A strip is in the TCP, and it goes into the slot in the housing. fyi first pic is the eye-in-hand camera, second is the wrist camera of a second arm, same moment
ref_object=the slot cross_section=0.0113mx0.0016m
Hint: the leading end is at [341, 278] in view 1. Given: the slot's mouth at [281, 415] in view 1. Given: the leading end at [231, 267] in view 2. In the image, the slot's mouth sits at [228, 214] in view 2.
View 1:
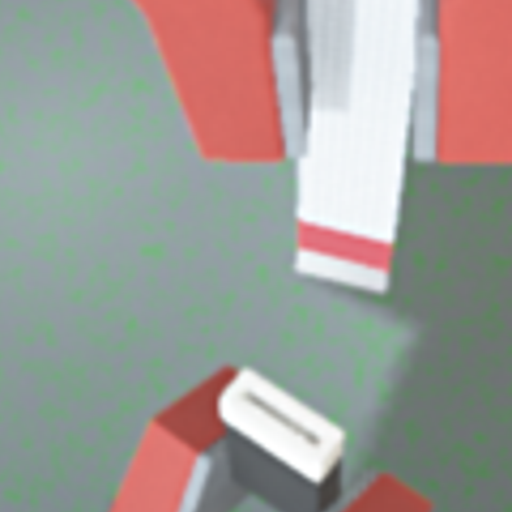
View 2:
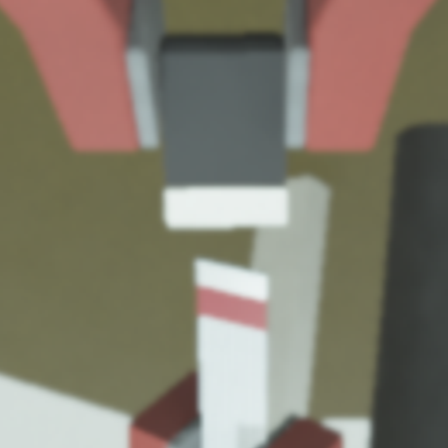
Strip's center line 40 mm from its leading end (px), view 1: [360, 39]
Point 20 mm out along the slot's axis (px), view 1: [277, 330]
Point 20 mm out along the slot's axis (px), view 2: [232, 341]
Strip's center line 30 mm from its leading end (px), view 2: [234, 424]
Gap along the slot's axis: 16.2 mm
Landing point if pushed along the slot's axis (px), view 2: [228, 168]
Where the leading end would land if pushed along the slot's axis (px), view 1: [339, 349]
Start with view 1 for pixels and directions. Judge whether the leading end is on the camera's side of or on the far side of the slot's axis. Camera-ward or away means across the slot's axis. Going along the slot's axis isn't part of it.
Far side
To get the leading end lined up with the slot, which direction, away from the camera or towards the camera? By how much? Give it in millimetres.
Towards, 8.8 mm
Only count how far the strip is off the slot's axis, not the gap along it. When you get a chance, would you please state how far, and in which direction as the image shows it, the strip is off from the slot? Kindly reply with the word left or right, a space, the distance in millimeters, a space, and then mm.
right 7.0 mm
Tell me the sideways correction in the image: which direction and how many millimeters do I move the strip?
Left, 7.0 mm
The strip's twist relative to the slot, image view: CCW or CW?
CCW
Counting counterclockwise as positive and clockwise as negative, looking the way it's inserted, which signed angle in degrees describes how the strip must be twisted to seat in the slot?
-19.9°
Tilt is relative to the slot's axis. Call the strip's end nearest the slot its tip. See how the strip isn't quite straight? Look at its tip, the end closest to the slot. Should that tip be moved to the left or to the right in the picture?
Right
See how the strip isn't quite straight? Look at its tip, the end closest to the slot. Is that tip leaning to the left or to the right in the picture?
Left
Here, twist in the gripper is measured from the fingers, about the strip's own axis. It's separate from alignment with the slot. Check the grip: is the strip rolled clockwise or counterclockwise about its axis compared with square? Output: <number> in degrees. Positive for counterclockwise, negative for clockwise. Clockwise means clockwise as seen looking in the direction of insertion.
-13.8
